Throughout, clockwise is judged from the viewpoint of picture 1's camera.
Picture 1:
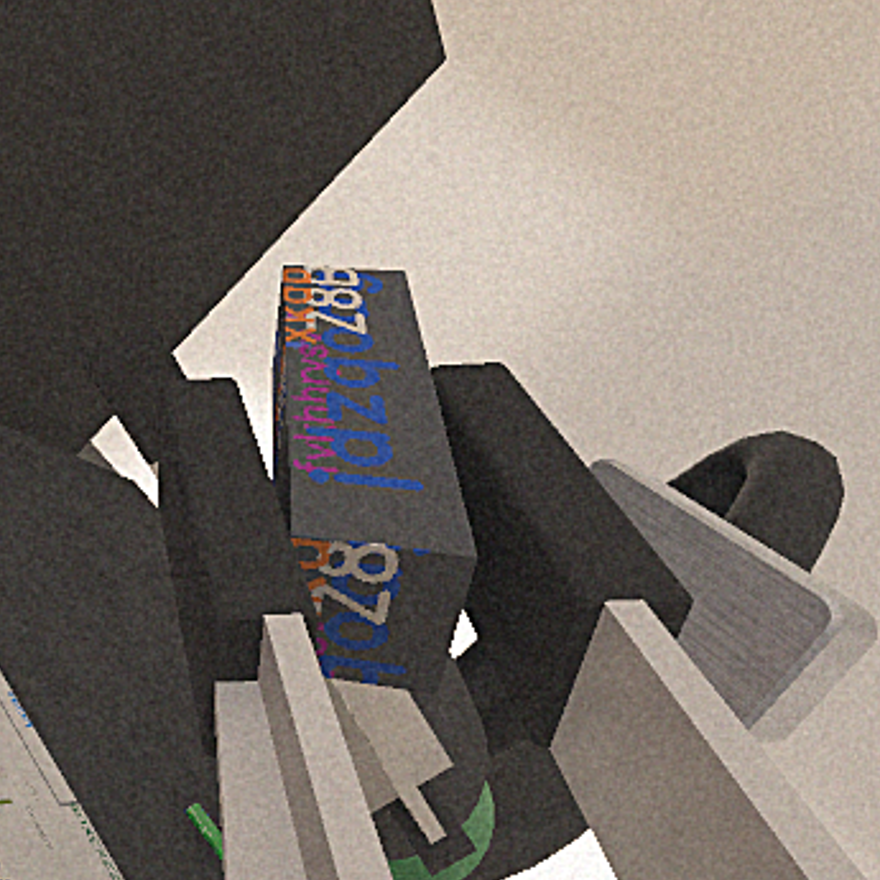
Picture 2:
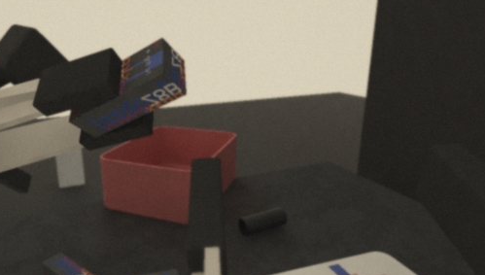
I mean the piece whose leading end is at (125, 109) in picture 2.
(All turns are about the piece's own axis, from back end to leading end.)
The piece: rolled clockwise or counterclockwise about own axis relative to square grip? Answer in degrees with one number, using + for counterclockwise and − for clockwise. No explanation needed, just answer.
-13
